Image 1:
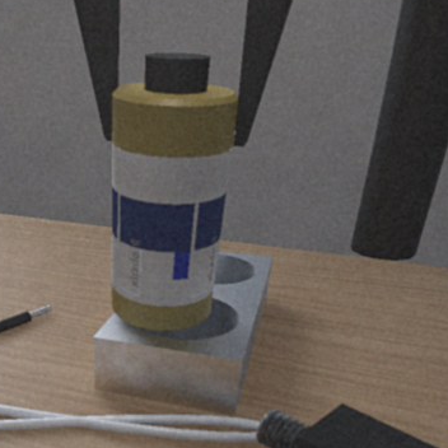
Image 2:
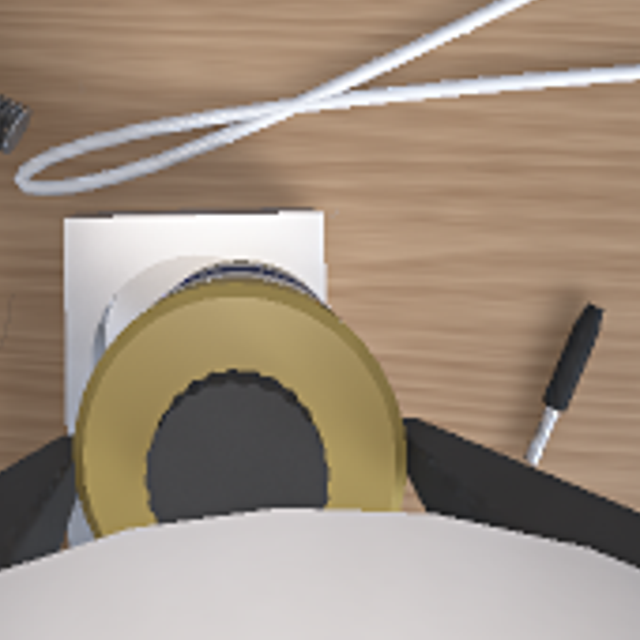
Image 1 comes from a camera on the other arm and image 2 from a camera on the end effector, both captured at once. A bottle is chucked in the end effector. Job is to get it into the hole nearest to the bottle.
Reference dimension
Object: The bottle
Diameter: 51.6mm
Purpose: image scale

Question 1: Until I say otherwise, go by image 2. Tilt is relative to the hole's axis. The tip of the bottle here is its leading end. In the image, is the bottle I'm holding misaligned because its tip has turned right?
Yes
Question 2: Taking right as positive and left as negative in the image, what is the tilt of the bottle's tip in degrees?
2.5°
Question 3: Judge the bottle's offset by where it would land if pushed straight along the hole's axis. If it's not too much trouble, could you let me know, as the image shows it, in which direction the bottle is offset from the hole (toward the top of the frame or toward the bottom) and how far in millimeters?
Toward the top of the frame, 1.7 mm
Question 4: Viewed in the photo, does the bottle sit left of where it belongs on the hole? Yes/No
No
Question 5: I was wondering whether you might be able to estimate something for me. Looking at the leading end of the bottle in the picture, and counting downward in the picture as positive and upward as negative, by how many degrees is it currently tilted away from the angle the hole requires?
+4.3°
